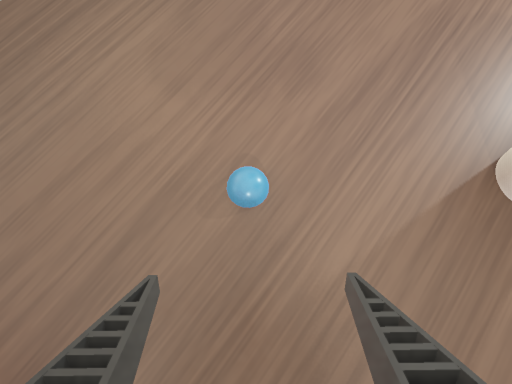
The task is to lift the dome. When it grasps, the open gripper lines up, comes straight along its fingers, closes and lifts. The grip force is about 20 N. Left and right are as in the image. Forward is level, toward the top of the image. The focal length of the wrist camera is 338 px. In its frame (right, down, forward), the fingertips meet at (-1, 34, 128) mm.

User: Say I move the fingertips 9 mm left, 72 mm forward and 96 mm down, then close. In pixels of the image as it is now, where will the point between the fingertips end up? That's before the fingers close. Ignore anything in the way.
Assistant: (240, 190)

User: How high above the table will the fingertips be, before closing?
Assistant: 11 mm

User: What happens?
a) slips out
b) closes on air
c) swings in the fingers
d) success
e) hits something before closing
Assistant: a

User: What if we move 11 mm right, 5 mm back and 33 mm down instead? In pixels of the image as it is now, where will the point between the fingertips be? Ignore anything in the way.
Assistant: (276, 298)

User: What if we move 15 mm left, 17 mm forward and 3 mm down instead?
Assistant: (215, 241)

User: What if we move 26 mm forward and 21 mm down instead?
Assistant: (252, 229)
